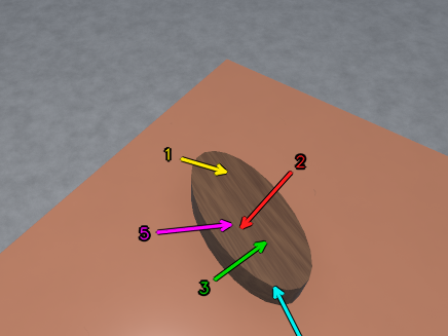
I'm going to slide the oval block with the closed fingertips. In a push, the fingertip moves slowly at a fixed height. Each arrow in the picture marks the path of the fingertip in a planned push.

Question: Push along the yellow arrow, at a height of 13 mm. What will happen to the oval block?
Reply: It slides, and turns clockwise by about 15° (seen from above).
